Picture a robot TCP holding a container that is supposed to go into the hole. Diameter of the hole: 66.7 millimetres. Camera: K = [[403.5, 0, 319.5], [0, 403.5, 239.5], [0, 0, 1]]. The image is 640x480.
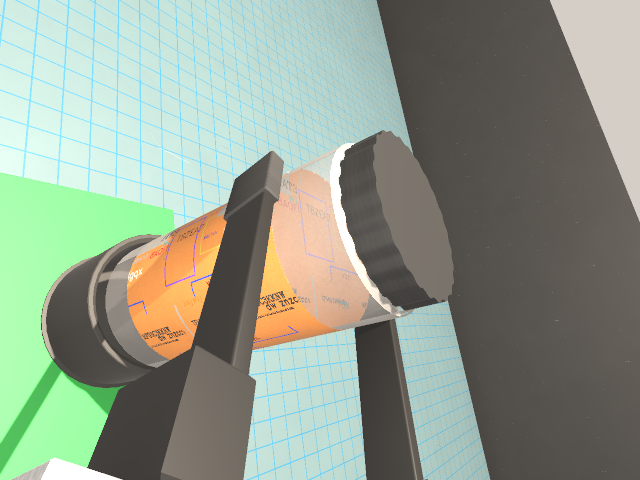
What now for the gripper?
Tilt the container's tail end 3 deg closer to the camera, pivoting on its leading end. Move the container 2.2 mm up in the image and 2.0 mm farther from the camera. Then guide it straight in.
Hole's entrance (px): (162, 301)
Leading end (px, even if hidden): (165, 304)
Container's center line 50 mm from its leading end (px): (231, 280)
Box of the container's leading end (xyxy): [107, 249, 210, 364]
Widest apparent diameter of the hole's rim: 126 px
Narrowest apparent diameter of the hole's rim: 114 px
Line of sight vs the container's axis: 37 deg
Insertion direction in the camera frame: [-0.78, 0.29, 0.56]
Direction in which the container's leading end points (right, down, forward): [-0.81, 0.30, 0.51]
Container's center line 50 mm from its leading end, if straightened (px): (227, 282)
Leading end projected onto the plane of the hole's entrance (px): (160, 306)
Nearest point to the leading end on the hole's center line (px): (166, 299)
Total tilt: 3 deg
